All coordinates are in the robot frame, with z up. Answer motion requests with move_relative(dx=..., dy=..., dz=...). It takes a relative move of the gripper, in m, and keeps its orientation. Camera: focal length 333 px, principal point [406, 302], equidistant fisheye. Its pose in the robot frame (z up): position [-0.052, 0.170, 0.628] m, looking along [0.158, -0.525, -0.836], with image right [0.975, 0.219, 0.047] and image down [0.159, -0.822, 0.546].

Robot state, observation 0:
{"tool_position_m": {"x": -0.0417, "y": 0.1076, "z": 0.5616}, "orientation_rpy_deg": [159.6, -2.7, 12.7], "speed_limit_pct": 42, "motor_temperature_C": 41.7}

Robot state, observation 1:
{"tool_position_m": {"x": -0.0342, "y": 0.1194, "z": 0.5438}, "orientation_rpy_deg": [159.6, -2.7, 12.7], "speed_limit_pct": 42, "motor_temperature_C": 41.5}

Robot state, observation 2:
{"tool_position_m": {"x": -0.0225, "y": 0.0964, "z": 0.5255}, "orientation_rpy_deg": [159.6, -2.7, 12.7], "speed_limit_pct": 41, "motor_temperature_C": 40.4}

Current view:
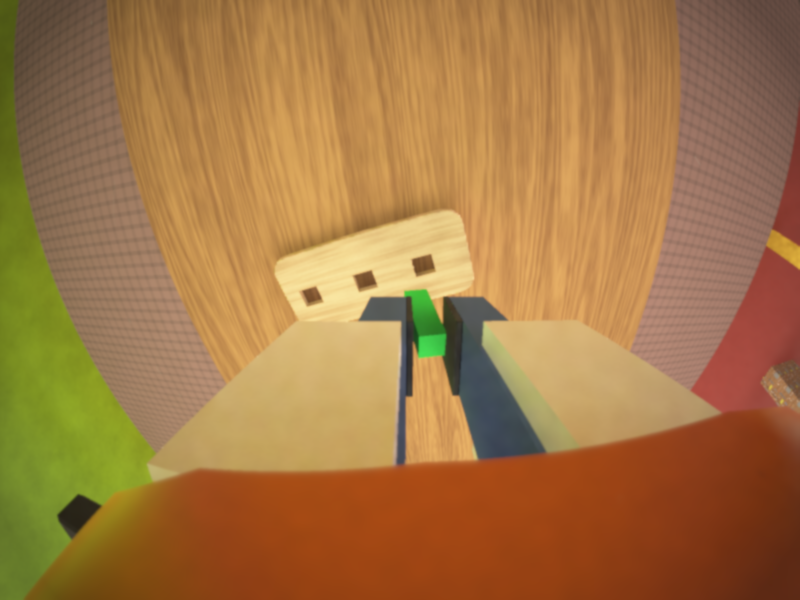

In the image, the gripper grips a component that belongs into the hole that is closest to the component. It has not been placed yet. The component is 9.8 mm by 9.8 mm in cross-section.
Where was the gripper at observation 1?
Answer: {"x": -0.0342, "y": 0.1194, "z": 0.5438}
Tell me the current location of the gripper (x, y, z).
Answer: {"x": -0.0225, "y": 0.0964, "z": 0.5255}
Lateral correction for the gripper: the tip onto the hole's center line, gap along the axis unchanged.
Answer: move_relative(dx=0.0048, dy=0.0048, dz=0.0000)
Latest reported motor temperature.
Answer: 40.4 C
